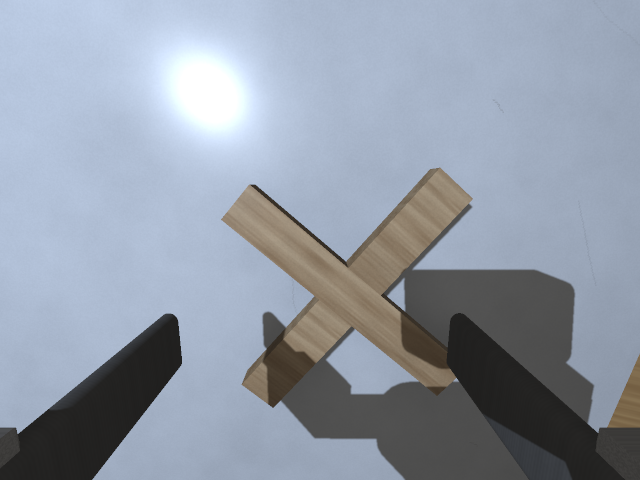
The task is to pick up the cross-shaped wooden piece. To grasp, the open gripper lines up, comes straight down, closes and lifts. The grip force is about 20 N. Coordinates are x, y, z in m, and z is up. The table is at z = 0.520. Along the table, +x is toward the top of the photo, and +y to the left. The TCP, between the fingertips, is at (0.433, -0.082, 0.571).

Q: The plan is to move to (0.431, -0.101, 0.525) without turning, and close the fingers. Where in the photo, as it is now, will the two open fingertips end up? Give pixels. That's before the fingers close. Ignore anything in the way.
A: (269, 292) and (446, 292)

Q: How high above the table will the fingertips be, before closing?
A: 0.005 m

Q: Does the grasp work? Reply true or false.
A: true

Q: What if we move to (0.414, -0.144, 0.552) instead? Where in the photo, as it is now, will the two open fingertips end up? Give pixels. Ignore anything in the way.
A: (367, 359) and (580, 359)

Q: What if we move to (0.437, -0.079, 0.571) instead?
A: (169, 328) and (439, 328)
